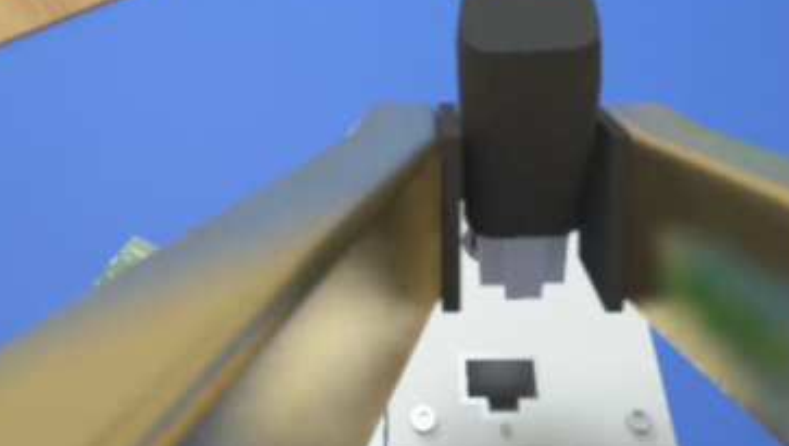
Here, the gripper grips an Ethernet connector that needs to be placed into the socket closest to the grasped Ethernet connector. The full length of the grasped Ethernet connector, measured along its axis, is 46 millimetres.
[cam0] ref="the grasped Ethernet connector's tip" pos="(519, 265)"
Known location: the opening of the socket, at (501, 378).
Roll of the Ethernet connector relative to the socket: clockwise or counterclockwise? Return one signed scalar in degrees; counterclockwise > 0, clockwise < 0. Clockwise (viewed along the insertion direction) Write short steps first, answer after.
Across its bottom, its midline runs from (478, 266) to (561, 263)
Matched to the socket, that would run from (478, 267) to (561, 263)
So it's rolled about 1° clockwise
So: -1
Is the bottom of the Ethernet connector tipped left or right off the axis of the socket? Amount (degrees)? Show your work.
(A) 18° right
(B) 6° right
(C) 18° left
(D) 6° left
Bottom at (519, 265)
30 mm back along its center line: (524, 120)
If it were straight, that would be at (550, 121)
The difference has a component of 25.5 px left
At about 8.74 px/mm, that's 25.5 / 8.74 = 2.9 mm
Its top leans asin(2.9 / 30) = 6° that way, so its bottom points right
So: B
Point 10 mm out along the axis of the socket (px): (507, 349)
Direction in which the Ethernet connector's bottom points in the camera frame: [0.07, 0.74, 0.67]
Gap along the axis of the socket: 33.5 mm
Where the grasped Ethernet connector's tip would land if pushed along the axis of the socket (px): (495, 376)
